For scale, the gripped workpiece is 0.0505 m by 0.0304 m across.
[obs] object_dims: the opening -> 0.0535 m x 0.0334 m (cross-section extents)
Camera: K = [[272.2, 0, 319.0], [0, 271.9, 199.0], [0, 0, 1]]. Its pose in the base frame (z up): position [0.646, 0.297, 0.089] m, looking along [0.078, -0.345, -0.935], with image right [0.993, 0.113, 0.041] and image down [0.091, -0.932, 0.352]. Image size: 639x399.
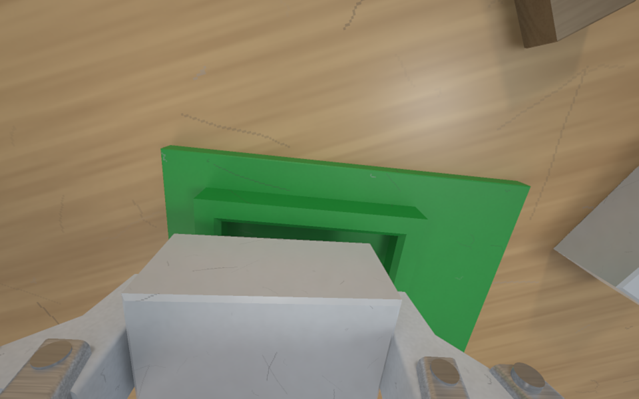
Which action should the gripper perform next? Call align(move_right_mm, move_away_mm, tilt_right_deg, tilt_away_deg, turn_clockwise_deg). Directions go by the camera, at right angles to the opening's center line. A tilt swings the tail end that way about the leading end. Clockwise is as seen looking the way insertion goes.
align(9.6, 2.8, -3, 2, 0)
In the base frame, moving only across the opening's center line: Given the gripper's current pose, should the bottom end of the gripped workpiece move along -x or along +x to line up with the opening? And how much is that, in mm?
+x, 10 mm
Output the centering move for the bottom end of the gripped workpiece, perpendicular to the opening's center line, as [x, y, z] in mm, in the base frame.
[9.6, -2.8, 0.0]
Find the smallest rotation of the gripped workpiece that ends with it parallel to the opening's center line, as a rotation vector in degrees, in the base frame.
[2, -3, 0]
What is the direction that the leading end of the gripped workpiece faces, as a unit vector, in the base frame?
[-0.06, -0.03, -1.00]
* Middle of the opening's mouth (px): (306, 278)
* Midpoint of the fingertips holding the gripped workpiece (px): (273, 308)
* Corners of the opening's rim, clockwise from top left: (219, 223), (400, 238), (379, 323), (220, 314)
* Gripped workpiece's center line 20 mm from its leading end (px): (268, 344)
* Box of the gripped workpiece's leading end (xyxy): [179, 235, 365, 326]
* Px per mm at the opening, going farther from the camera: 2.6
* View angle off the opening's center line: 36.7°
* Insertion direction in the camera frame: [-0.04, -0.35, 0.94]
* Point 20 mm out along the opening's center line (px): (306, 328)
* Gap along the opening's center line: 8 mm
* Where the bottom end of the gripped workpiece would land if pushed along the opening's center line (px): (276, 268)
